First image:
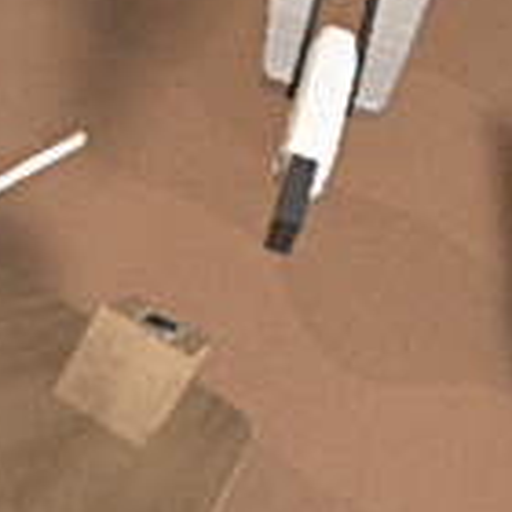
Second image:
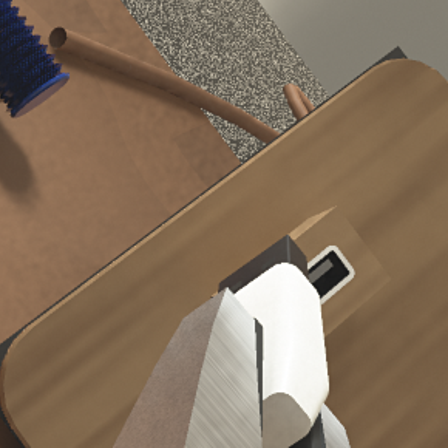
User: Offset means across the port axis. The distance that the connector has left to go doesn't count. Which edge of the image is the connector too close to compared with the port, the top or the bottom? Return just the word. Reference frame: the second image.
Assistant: top
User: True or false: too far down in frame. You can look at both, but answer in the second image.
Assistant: False
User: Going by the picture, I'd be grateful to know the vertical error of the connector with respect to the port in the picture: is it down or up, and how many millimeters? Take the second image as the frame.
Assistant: Up, 4.0 mm
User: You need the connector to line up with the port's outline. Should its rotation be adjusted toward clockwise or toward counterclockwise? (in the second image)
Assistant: It should be adjusted toward clockwise.
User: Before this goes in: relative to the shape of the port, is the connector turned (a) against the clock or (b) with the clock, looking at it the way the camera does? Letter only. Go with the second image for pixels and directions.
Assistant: a
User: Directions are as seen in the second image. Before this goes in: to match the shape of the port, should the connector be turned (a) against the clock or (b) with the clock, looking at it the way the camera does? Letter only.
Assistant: b
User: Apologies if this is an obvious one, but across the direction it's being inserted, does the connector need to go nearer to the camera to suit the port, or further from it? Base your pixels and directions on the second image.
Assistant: further
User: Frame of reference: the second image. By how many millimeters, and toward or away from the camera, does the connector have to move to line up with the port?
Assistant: 13.3 mm away from the camera.
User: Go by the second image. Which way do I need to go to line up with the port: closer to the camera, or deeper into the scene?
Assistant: Deeper into the scene.
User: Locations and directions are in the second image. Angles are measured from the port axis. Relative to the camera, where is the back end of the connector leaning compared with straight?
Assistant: Toward the camera
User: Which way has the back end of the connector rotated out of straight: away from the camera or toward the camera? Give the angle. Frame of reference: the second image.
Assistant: Toward the camera, 23.5°
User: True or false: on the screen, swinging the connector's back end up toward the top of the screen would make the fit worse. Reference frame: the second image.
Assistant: False
